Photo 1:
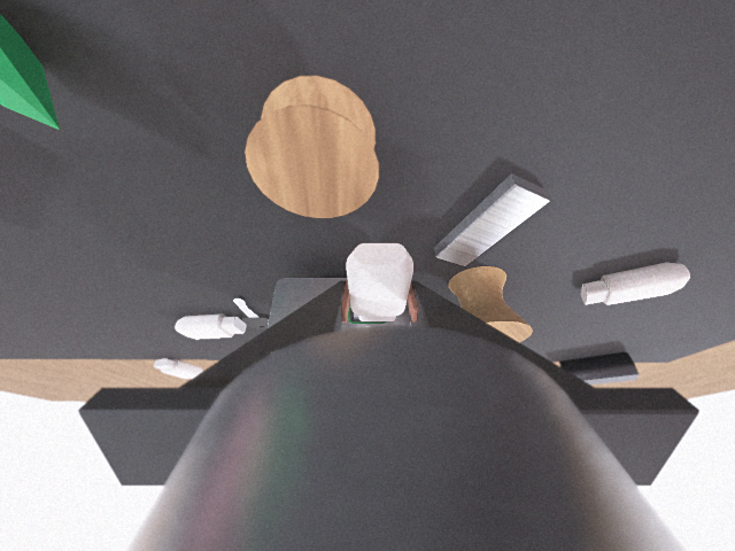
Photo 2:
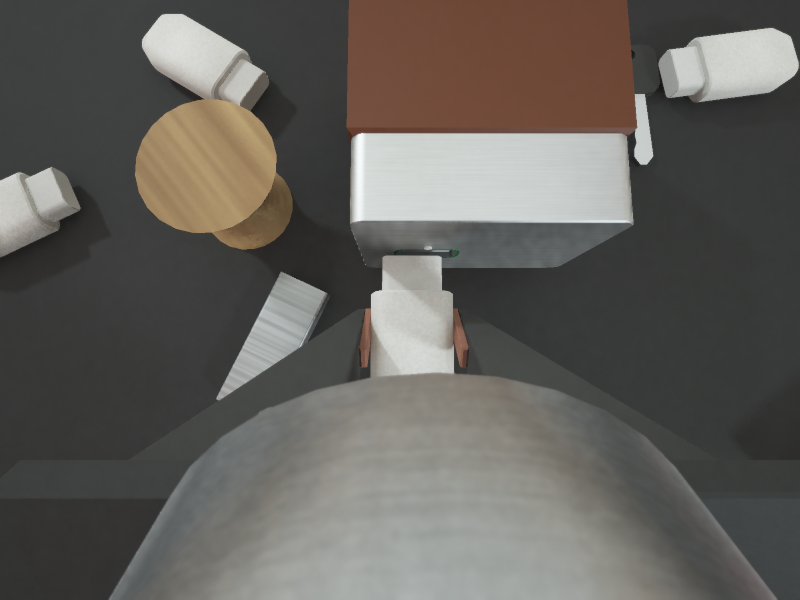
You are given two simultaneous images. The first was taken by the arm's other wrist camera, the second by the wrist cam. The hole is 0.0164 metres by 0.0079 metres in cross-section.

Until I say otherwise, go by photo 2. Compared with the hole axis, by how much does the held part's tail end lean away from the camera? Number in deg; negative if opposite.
0
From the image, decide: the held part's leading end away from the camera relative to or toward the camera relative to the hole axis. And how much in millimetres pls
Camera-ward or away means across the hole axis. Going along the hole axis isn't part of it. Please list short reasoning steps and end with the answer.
Photo 2: tip at (411, 258), hole at (426, 253)
Photo 1: tip at (377, 313), hole at (368, 313)
Let g be the gap along the axis, d the offset away from photo 2's camera, and s the offset to the right in photo 2
s ≈ -4.0 mm
In photo 2 it looks 1.2 mm out along the axis: 0.97 g + 0.24 d = 1.2
In photo 1 it looks 0.0 mm out along the axis: 0.43 g + 0.9 d - 0.03 s = 0.0
Solving: g = 1.4 mm, d = -0.8 mm
Answer: 0.8 mm toward
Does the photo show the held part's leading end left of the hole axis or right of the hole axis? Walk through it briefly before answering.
Tip at (411, 258), hole at (426, 253)
Gap along the axis ≈ 1.5 mm
Pushed straight in, it lands at (411, 253)
Its miss has a component of 14.5 px left
Scale that way ≈ 3.65 px/mm
Offset = 14.5 / 3.65 = 4.0 mm
Answer: Left
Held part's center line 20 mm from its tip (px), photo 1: (378, 290)
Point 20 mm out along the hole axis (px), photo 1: (367, 291)
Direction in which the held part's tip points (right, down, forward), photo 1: [0.00, 0.55, 0.84]
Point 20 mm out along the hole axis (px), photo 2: (426, 326)
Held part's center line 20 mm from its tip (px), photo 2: (412, 331)
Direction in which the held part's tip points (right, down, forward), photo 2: [0.00, -0.99, 0.13]
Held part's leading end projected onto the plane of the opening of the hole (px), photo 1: (377, 315)
